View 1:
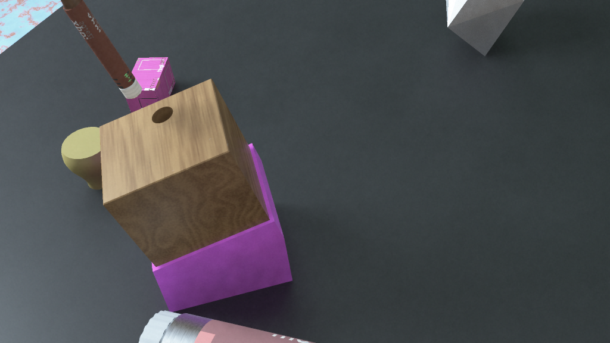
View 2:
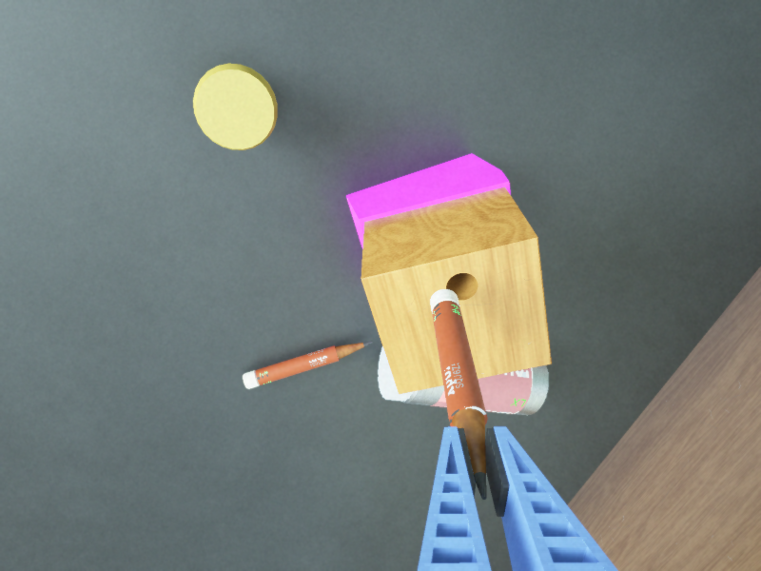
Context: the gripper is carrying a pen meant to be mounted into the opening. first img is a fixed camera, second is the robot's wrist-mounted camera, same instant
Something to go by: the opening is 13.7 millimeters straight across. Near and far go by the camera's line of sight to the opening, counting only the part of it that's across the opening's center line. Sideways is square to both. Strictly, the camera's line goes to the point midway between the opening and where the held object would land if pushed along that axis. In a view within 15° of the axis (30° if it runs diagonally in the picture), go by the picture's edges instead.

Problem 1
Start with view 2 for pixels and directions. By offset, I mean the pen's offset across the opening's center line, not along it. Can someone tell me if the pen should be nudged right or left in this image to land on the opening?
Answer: It should be nudged right.
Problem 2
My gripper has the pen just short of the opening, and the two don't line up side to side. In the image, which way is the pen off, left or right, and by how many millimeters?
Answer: Left, 8.5 mm
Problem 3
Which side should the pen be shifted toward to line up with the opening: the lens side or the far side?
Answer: the far side
